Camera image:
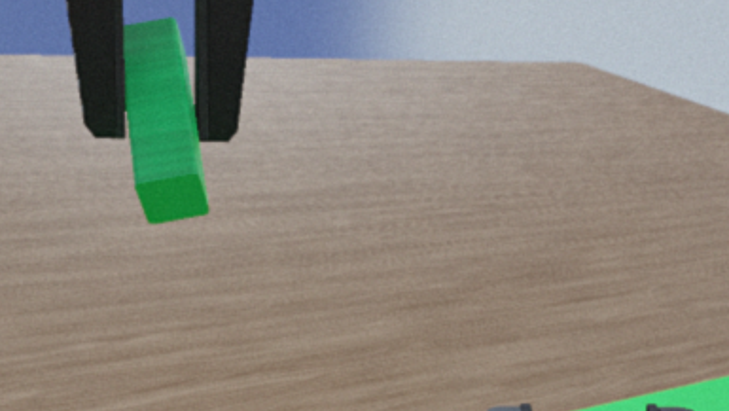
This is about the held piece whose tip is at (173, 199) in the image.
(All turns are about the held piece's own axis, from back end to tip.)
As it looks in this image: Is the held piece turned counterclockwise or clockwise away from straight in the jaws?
counterclockwise
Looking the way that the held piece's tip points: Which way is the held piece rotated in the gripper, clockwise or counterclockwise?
clockwise
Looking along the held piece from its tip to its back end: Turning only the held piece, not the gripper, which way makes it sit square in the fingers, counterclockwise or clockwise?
clockwise
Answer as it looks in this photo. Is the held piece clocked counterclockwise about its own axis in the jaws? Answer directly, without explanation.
yes
